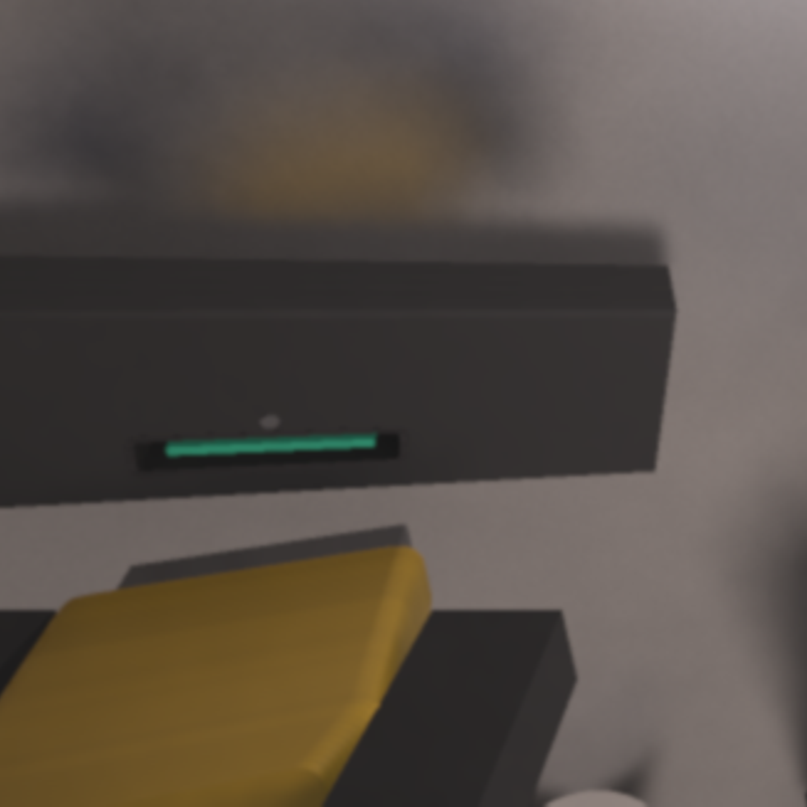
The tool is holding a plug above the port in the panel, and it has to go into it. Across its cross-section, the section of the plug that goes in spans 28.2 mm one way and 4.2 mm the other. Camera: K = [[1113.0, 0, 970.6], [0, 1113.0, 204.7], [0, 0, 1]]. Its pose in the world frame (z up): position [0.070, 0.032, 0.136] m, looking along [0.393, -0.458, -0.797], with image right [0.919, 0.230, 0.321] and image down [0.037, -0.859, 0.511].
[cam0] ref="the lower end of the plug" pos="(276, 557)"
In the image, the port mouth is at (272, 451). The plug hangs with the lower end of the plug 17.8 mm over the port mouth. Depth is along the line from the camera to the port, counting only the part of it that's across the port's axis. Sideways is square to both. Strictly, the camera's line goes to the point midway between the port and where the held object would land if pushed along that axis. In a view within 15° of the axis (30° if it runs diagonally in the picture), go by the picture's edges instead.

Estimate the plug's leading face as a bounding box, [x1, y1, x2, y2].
[130, 522, 413, 594]
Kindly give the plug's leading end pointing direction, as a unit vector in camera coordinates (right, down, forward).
[-0.27, -0.36, 0.89]
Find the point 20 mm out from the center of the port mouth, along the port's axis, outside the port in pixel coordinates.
(240, 573)
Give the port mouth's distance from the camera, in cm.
16.9 cm
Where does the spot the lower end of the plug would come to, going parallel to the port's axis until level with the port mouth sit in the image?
(301, 451)
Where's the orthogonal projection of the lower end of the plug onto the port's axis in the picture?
(244, 558)
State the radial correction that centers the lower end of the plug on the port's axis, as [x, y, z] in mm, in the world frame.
[-3.1, 0.2, 0.0]
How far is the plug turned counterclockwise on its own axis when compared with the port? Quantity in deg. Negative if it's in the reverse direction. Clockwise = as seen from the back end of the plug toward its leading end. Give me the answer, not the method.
10
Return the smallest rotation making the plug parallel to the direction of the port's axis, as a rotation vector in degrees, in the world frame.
[9, 5, 0]
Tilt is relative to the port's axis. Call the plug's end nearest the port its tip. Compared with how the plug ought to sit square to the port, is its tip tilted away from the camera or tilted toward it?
Away from the camera
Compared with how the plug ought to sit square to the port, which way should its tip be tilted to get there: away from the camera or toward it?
Toward it
